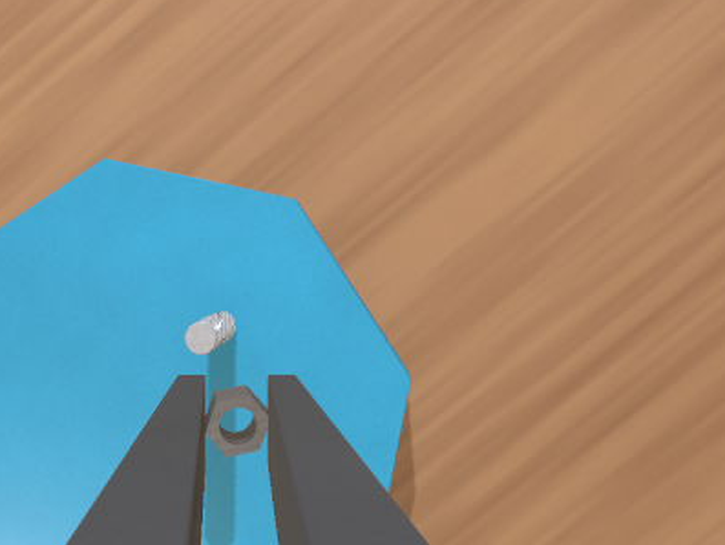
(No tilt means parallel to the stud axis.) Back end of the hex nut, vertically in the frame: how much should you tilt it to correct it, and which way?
10°, up
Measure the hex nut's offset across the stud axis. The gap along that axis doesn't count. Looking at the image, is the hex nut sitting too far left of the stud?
No
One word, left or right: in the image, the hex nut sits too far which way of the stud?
right
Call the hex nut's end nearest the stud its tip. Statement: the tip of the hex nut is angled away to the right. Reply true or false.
false
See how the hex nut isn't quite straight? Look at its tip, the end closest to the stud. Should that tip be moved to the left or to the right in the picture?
Right
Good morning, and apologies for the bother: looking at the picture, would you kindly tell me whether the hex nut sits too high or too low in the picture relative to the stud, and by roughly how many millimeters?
Too low, by 12 mm
